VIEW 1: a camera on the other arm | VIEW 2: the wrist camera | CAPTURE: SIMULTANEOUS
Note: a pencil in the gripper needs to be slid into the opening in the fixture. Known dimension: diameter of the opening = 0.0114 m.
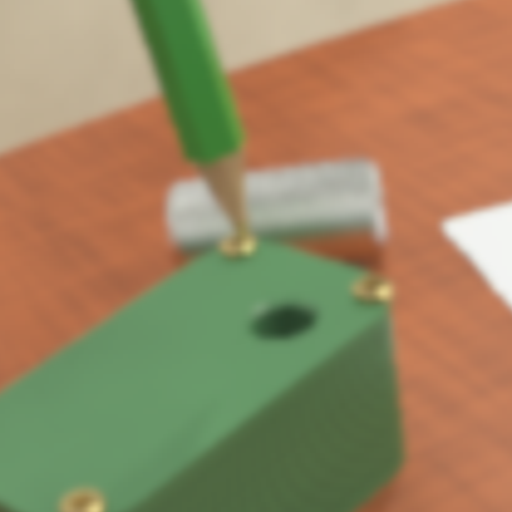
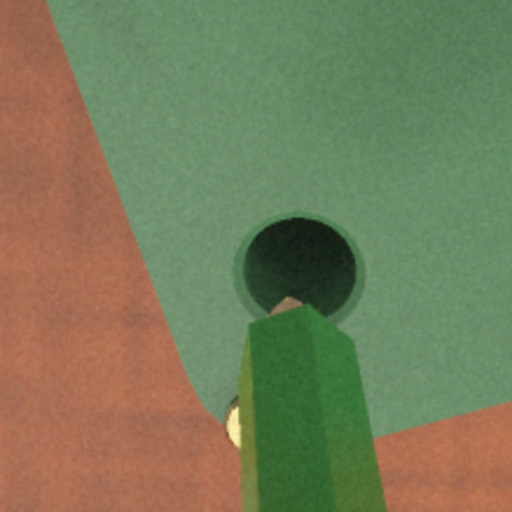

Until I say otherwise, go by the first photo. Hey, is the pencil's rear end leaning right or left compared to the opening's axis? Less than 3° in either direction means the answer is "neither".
Left

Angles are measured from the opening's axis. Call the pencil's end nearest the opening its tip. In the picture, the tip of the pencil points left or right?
right

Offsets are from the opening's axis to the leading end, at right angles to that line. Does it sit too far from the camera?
No.

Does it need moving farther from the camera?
Yes.

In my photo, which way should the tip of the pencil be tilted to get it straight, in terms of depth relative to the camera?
Away from the camera

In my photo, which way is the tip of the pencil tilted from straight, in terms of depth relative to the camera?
Toward the camera
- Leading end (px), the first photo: x=245, y=241
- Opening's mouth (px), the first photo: x=281, y=318
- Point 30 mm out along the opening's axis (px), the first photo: x=256, y=162
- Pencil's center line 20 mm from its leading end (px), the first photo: x=210, y=133
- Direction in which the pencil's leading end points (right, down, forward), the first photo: [0.25, 0.75, 0.61]
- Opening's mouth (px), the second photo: x=299, y=274
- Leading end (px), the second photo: x=289, y=302
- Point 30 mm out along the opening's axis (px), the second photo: x=275, y=403
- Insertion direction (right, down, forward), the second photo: [0.03, -0.35, 0.94]
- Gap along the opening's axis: 16.9 mm
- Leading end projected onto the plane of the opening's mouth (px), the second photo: x=301, y=236
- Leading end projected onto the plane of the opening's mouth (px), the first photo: x=260, y=327

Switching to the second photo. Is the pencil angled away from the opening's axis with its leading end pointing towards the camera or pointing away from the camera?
Away

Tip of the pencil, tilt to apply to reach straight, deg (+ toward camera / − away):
7°
